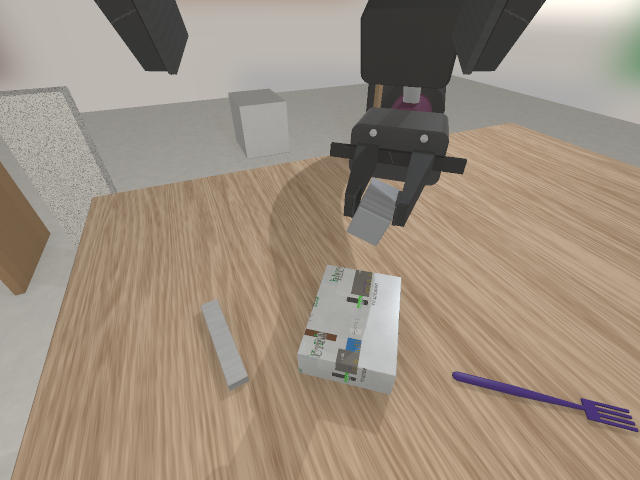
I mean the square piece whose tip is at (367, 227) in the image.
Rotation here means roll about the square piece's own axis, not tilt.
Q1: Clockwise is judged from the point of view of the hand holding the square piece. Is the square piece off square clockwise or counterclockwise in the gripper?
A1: Counterclockwise
